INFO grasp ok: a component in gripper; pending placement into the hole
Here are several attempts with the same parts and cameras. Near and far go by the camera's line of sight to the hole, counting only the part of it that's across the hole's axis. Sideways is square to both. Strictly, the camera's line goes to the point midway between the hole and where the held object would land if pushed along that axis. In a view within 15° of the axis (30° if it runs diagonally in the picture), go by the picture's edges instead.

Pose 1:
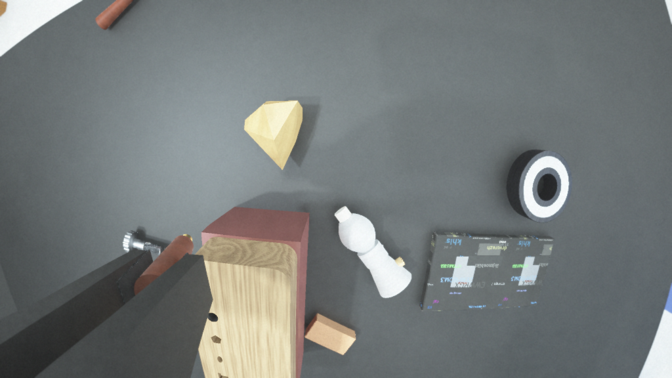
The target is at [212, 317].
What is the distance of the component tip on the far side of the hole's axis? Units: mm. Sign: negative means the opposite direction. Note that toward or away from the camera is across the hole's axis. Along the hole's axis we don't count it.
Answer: -23.6

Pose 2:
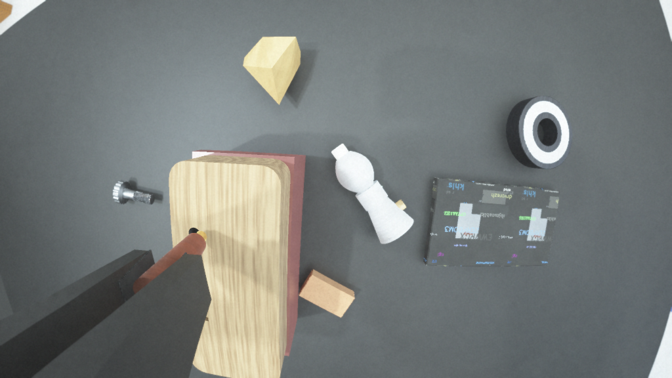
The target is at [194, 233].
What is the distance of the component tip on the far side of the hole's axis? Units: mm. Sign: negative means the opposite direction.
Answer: -3.3

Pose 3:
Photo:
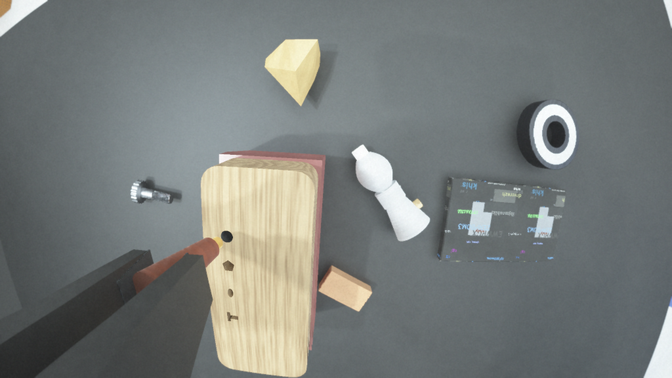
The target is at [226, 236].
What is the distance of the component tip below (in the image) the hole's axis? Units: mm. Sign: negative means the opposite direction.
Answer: -1.0

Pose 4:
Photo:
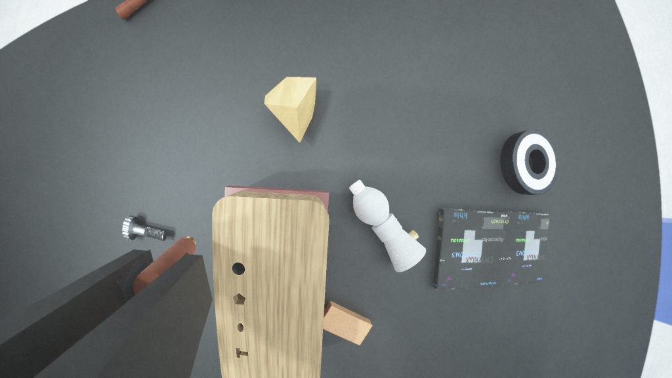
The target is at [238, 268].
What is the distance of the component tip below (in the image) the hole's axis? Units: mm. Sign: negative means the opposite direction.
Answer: -10.0

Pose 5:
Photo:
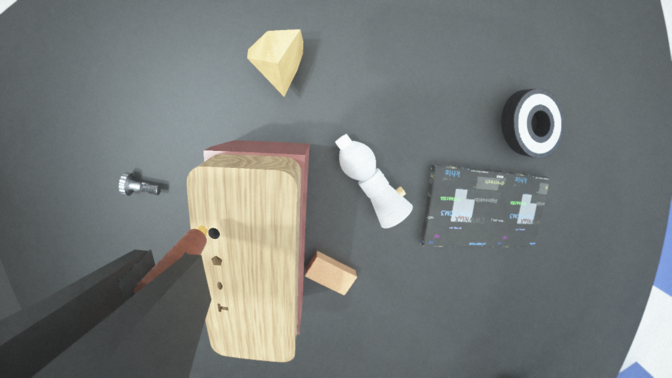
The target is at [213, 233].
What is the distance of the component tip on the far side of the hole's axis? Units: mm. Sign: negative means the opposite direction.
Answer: -4.5

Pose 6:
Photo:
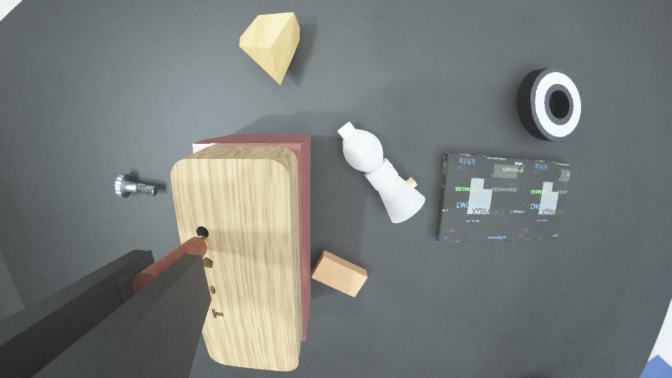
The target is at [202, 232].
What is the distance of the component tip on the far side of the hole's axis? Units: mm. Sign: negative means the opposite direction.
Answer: 2.3
